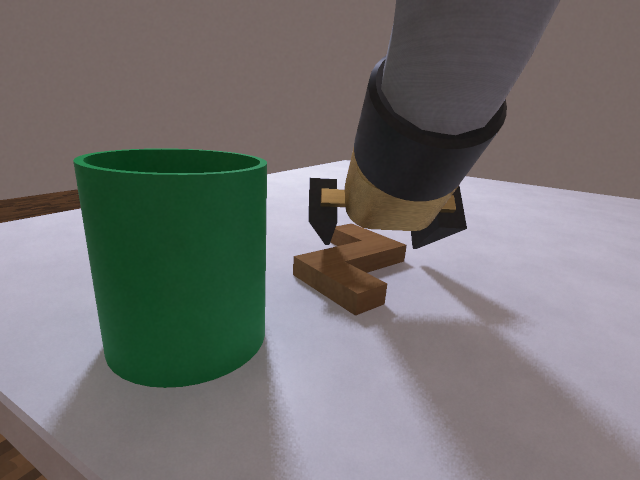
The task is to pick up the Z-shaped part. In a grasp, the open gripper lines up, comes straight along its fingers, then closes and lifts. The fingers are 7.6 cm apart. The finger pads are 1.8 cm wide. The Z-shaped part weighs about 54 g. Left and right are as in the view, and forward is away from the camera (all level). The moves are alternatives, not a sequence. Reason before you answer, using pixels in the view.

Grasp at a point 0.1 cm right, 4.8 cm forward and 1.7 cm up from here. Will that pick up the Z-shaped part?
Open fingertips: (330, 205) and (404, 208)
Their height above the table: 3.6 cm
Way in: clear.
Between the pads: nothing. They close 1.9 cm to the side of it.
Answer: No.

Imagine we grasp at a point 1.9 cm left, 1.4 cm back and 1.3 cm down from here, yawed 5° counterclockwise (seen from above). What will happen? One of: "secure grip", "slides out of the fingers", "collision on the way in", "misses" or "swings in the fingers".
Open fingertips: (306, 255) and (390, 256)
Their height above the table: 0.6 cm
Way in: a finger hits the Z-shaped part at (305, 254).
Answer: collision on the way in
